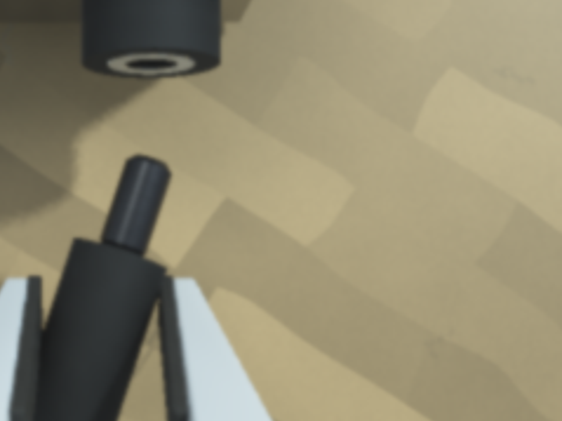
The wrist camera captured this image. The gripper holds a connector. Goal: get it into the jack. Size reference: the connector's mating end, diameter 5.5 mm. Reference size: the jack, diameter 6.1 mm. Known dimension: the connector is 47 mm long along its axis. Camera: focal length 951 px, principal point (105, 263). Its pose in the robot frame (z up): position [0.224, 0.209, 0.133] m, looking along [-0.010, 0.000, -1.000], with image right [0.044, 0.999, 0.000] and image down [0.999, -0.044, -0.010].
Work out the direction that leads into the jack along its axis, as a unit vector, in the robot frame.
[-1.00, 0.04, 0.00]
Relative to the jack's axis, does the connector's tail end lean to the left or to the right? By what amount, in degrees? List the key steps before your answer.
Tip at (151, 160)
20 mm back along its center line: (94, 331)
If it were straight, that would be at (151, 339)
The difference has a component of 56.2 px to the left
At about 9.04 px/mm, that's 56.2 / 9.04 = 6.2 mm
Its tail end leans asin(6.2 / 20) = 18° that way, so its tip points to the right
Final answer: Left, 18°
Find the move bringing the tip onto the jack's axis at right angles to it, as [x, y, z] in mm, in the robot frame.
[0.0, 0.1, -1.7]
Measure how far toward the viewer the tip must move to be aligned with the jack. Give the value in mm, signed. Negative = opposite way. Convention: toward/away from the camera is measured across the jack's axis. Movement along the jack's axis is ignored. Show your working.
Tip at (151, 160), jack at (151, 64)
Gap along the axis ≈ 11.1 mm
Pushed straight in, it lands at (151, 60)
Its miss has a component of 3.3 px toward the viewer
Scale that way ≈ 1.97 px/mm
Offset = 3.3 / 1.97 = 1.7 mm
Final answer: -1.7
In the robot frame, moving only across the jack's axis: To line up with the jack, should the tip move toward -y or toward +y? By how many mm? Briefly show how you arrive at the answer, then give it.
Move to the right ≈ 0.0 mm, along [0.04, 1.00, 0.05]
Move away from the viewer ≈ 1.7 mm, along [0.00, 0.05, -1.00]
y: 0.0 × 1.0 + 1.7 × 0.05 = 0.1 mm
Final answer: +y, 0.1 mm
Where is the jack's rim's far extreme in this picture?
(151, 69)
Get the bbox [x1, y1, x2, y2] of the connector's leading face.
[135, 154, 167, 166]
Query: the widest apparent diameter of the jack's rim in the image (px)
54 px
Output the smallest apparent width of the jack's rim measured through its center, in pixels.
12 px
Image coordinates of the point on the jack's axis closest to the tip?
(151, 162)
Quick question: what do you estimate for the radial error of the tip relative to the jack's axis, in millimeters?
1.7 mm
